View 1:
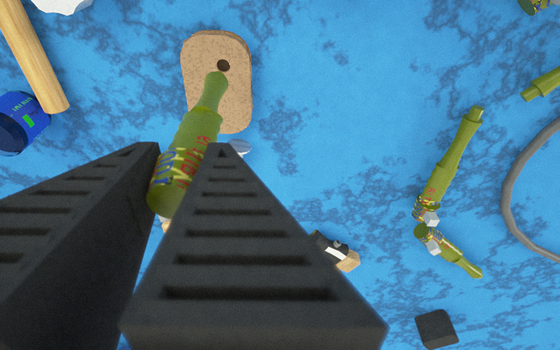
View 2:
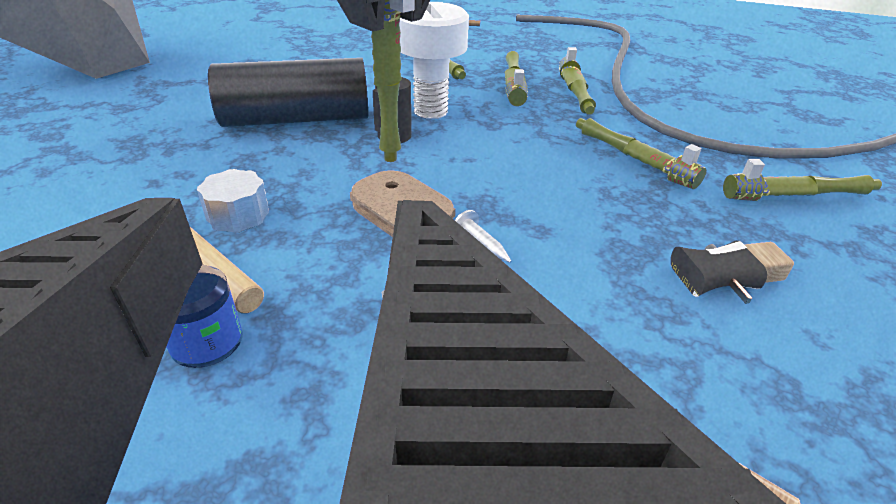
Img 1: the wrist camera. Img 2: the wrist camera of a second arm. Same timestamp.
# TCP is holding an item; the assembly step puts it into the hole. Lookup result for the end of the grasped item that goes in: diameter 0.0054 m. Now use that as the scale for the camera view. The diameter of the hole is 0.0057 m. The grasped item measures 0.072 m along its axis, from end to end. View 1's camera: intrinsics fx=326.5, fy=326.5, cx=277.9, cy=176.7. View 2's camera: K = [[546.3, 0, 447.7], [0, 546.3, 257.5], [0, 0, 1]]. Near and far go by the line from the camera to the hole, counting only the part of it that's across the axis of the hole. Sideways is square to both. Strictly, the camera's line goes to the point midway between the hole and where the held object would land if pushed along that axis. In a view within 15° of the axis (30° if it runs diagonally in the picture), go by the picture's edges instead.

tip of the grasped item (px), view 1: (218, 77)
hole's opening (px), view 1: (223, 66)
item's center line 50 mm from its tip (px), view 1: (191, 148)
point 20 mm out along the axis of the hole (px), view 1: (215, 85)
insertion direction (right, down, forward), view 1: [0.01, -0.63, 0.78]
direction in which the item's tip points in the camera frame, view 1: [0.01, -0.63, 0.78]
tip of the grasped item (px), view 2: (390, 159)
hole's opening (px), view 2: (391, 184)
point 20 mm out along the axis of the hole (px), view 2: (390, 143)
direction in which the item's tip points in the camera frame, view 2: [-0.03, 0.77, 0.64]
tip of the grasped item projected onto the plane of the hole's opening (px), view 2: (391, 184)
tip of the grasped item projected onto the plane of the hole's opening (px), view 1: (223, 66)

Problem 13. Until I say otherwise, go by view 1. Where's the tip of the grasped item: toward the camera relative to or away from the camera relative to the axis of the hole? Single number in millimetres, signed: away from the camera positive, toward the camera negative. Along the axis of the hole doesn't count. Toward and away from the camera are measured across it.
-0.1

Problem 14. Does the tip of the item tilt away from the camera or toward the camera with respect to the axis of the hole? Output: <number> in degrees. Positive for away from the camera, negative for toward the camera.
0
